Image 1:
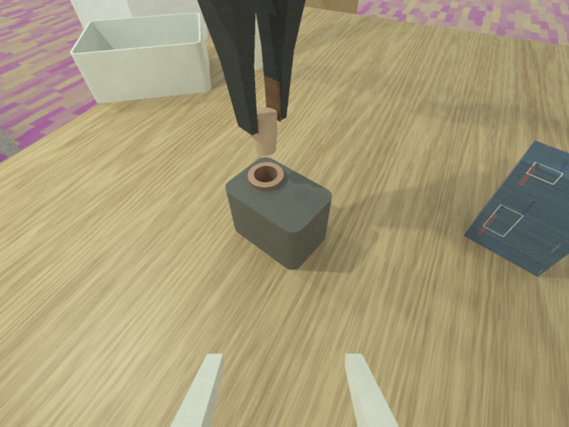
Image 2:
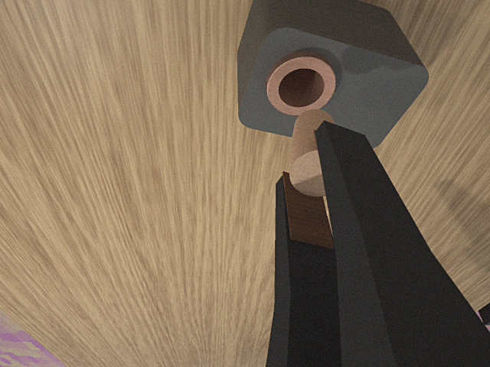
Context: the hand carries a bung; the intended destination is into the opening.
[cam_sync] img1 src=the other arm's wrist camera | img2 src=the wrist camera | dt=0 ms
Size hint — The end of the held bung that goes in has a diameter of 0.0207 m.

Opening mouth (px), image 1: (265, 173)
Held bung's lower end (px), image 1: (265, 150)
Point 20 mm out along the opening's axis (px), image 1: (264, 156)
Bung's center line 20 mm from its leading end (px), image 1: (263, 127)
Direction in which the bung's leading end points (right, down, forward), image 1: [0.04, 0.75, 0.66]
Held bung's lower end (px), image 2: (313, 126)
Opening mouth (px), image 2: (301, 88)
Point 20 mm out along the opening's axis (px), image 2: (307, 116)
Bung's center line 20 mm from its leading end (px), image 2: (317, 155)
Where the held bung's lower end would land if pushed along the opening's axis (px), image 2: (305, 88)
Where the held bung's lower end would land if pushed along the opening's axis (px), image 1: (267, 174)
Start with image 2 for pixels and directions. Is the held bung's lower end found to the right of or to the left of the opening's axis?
Right
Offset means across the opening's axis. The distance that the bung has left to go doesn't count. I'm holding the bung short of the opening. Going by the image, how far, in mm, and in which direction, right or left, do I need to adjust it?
1.8 mm, left
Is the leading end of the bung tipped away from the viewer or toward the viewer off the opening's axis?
Away
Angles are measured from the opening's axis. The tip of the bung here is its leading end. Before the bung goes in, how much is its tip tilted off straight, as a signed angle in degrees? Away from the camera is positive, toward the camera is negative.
+9°
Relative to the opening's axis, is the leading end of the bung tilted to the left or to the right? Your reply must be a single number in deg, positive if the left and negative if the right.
-3
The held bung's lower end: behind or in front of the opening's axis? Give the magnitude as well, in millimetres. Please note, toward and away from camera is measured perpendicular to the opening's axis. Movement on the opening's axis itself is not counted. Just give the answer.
0.7 mm behind
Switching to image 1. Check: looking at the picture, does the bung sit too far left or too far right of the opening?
Too far right
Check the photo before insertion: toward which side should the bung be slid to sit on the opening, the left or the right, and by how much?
The left, 1.6 mm
